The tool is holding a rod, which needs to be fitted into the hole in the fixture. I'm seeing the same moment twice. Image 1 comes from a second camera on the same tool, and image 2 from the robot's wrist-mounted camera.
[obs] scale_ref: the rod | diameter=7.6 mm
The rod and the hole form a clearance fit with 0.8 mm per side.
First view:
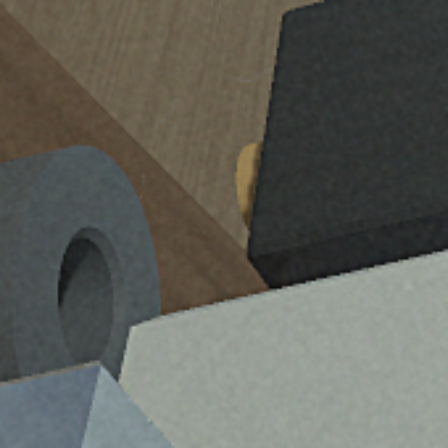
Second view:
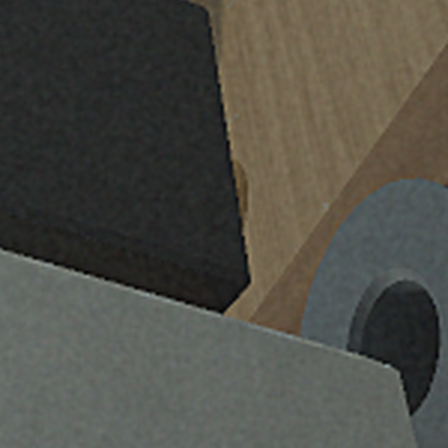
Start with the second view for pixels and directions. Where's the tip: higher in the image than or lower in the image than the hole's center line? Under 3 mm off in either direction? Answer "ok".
Higher

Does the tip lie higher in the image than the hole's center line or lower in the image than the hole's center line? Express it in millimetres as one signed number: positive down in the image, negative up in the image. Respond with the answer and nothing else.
-5

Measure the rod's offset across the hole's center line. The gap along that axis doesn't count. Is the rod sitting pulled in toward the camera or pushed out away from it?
Pushed out away from the camera, 4 mm.

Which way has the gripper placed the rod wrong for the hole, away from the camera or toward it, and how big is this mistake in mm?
Away from the camera, 4 mm.

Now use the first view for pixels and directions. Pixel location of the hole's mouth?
(93, 298)

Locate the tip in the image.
(257, 193)

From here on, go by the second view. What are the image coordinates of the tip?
(220, 212)

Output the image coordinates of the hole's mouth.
(391, 346)

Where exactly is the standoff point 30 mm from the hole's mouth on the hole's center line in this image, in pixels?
(12, 220)

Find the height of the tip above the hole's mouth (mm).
13 mm

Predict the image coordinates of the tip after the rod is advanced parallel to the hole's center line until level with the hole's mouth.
(370, 264)

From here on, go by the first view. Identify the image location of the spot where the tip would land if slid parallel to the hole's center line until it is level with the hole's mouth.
(111, 224)
